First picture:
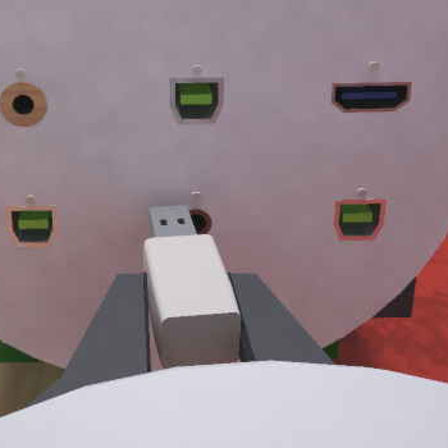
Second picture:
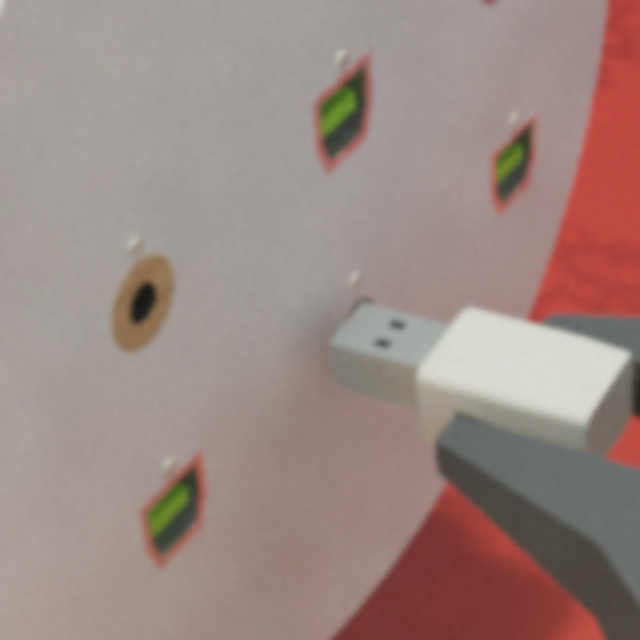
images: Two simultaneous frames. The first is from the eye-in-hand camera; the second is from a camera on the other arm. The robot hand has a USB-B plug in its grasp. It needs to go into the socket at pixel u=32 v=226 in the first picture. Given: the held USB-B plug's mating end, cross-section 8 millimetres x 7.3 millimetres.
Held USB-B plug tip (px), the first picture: (167, 221)
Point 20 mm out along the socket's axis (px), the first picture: (15, 296)
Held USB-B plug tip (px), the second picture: (346, 347)
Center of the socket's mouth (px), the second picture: (175, 514)
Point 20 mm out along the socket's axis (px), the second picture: (331, 583)
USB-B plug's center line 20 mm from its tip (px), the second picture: (508, 392)
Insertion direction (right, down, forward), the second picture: [-0.83, -0.38, 0.40]
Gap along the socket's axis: 0.003 m
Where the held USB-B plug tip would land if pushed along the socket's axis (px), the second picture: (325, 339)
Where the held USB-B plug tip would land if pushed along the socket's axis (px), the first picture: (166, 212)

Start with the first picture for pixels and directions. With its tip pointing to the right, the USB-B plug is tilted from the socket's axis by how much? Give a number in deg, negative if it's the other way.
-6

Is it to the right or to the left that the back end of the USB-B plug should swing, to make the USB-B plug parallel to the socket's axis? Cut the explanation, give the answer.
Left

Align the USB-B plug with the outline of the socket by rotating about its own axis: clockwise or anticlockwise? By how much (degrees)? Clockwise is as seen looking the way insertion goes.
1° anticlockwise

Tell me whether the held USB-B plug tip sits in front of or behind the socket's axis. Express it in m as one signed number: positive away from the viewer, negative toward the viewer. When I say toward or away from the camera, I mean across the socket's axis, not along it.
-0.006

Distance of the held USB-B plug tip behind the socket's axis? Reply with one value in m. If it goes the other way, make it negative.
-0.006

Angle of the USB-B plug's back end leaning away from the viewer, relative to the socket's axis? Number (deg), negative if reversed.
-3

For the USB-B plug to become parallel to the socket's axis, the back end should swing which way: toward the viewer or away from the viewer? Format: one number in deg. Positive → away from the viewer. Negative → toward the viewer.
3
